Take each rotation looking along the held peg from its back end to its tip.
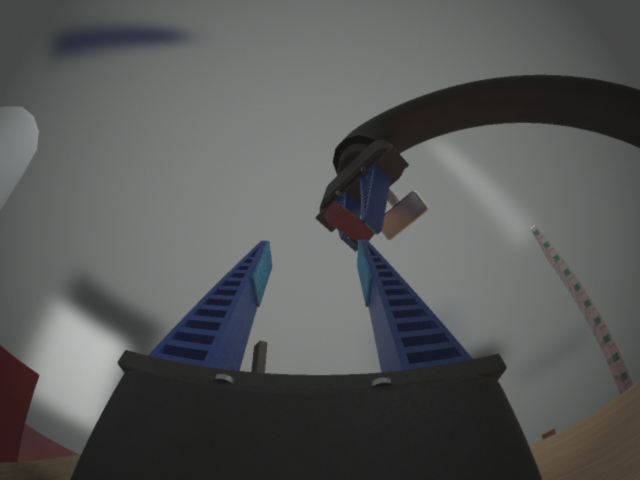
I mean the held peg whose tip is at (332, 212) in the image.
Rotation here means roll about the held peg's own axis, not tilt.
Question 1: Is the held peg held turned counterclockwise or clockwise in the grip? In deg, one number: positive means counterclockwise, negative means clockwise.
-17
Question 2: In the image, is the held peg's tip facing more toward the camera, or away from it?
Toward
